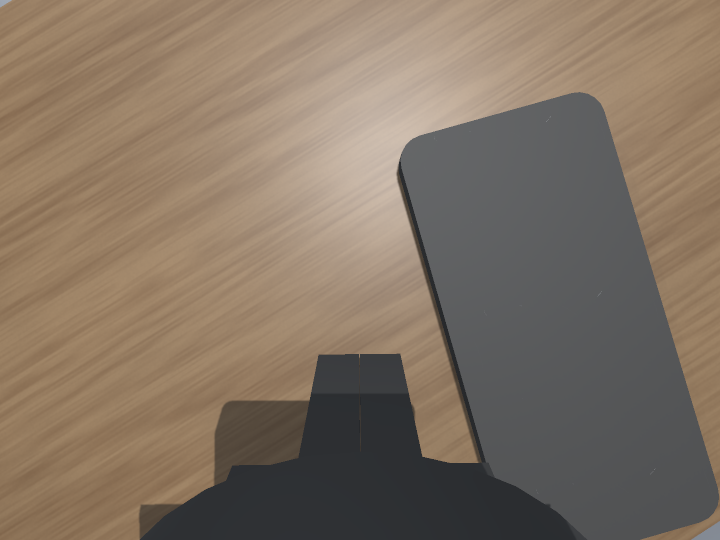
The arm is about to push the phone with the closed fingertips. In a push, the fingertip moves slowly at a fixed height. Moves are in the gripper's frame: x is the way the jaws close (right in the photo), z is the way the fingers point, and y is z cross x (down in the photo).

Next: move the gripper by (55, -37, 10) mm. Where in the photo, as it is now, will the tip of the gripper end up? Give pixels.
(531, 256)

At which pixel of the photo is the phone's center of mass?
(552, 325)

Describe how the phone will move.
It slides, and turns clockwise by about 30° (seen from above).

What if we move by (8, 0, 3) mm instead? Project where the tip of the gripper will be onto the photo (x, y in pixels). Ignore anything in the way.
(383, 376)
